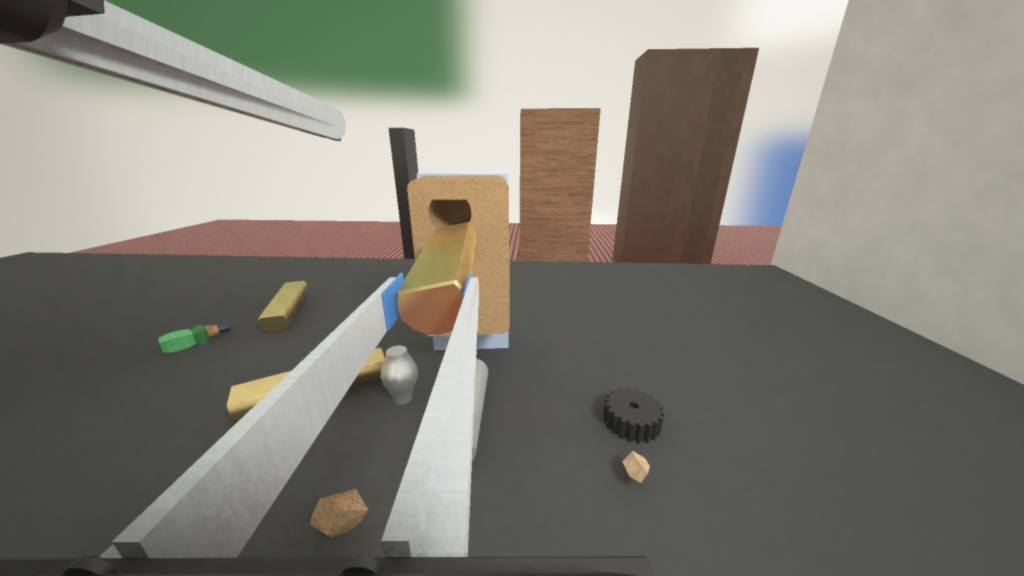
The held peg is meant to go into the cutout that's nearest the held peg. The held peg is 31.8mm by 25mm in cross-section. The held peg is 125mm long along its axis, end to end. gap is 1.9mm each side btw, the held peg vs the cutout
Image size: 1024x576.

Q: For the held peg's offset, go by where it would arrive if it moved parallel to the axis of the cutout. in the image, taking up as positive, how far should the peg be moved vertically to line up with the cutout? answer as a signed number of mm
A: +13 mm

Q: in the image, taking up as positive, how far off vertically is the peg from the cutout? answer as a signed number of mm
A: -13 mm

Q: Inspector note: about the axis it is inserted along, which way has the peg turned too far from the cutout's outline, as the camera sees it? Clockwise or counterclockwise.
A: counterclockwise

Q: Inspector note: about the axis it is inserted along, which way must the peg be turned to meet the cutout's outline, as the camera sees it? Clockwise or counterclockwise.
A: clockwise

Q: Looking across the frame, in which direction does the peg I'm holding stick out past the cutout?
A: To the right.

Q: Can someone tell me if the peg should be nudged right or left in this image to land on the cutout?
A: It should be nudged left.
